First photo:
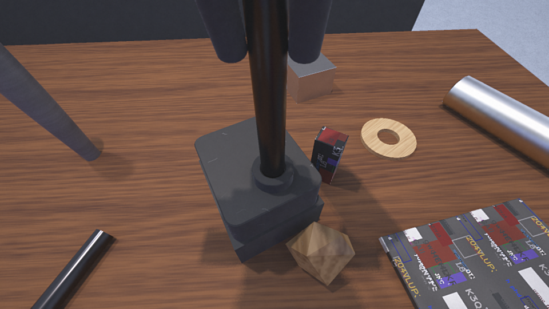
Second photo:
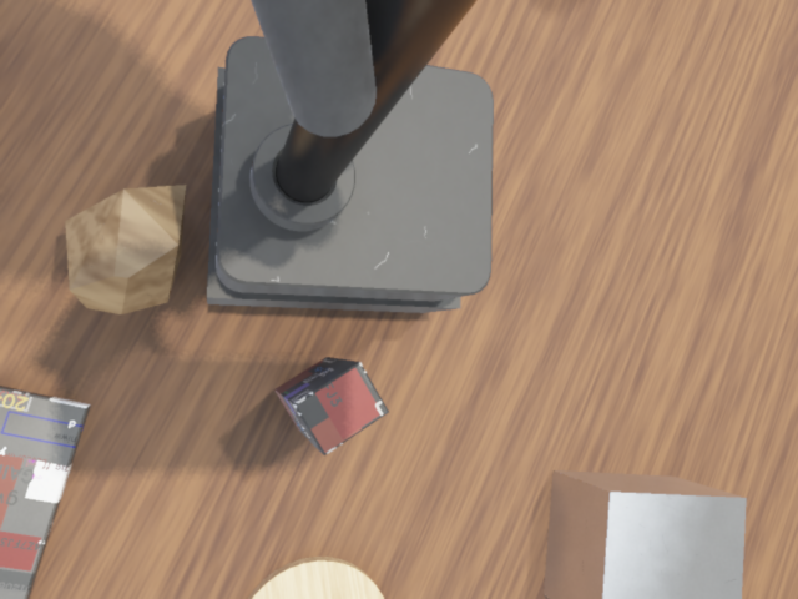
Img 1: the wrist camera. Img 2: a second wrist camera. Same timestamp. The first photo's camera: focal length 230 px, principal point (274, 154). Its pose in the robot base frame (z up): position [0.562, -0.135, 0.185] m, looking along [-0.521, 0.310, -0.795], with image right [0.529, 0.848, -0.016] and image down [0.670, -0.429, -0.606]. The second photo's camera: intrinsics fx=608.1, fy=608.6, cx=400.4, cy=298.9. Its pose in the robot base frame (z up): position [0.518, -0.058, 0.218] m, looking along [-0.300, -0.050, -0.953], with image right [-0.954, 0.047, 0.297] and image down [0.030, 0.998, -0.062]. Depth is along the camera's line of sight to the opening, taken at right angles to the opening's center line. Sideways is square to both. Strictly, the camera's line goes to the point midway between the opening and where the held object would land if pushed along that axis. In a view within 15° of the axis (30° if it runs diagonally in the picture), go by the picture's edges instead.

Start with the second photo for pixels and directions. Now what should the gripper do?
It's lined up and straight, so slide it straight in.
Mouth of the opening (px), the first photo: (272, 167)
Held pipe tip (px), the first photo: (272, 166)
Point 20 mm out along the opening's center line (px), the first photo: (272, 145)
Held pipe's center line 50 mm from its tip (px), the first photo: (270, 100)
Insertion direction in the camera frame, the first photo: [0.02, 0.61, 0.80]
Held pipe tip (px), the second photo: (305, 173)
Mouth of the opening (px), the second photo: (305, 173)
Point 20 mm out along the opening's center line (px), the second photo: (319, 148)
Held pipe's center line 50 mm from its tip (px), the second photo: (350, 93)
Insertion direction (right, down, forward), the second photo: [-0.30, 0.06, 0.95]
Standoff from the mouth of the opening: 0.2 mm
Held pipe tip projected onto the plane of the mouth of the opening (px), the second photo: (305, 173)
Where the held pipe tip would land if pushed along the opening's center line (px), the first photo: (272, 167)
